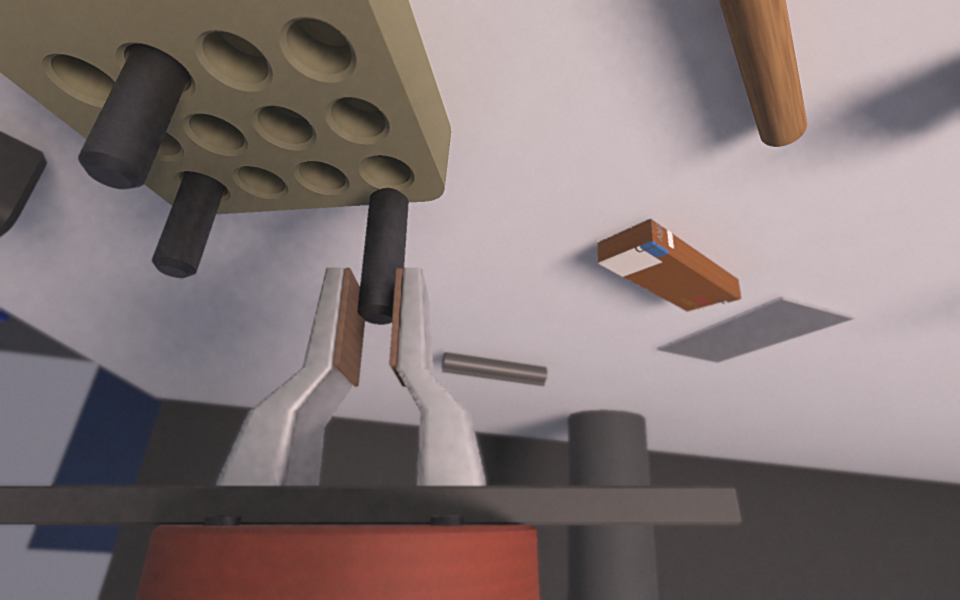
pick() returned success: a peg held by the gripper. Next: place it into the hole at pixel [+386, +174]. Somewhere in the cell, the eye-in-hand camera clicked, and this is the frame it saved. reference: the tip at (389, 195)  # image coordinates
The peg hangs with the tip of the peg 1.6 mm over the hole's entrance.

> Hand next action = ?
Tilt the peg's back end 3.7° left, pivoting on its tip. Move the peg 1.5 mm left and 6.1 mm closer to the camera. Then guide it straight in.
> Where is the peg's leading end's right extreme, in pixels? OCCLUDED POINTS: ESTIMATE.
(402, 197)
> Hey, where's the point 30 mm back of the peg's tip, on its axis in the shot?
(379, 308)
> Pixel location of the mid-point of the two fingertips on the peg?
(380, 284)
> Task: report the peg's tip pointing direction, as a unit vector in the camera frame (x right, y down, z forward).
[0.00, -0.92, 0.40]
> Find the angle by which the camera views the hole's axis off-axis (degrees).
53.2°
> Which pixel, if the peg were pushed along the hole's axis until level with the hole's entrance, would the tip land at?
(390, 190)
